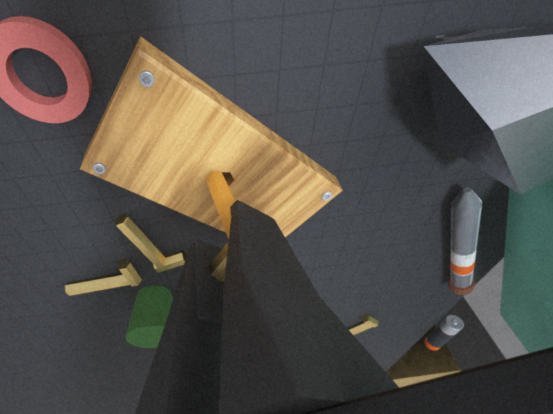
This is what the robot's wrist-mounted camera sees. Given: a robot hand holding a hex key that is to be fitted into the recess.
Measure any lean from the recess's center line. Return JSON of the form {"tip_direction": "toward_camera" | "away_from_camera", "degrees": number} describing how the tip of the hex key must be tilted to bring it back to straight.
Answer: {"tip_direction": "toward_camera", "degrees": 6}
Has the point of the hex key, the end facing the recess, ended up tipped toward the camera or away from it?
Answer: Away from it
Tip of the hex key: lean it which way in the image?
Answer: Right
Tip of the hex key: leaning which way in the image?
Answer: Left
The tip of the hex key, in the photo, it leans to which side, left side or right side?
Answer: left
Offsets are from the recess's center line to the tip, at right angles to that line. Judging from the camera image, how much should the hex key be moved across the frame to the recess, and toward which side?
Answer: 3.2 mm toward the right
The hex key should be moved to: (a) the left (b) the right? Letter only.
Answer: b
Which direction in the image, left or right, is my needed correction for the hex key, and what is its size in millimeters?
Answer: Right, 3.2 mm
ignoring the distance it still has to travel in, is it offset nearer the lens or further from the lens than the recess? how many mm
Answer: nearer the lens, 2.1 mm
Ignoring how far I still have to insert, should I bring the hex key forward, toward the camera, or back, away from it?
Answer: I should bring it back.
